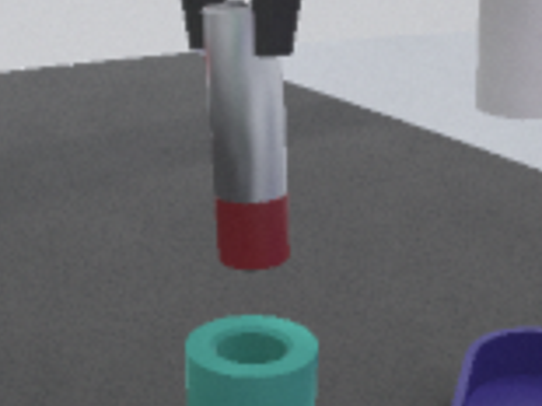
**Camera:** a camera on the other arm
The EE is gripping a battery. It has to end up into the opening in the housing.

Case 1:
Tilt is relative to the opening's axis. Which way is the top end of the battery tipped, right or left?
It's tipped left.
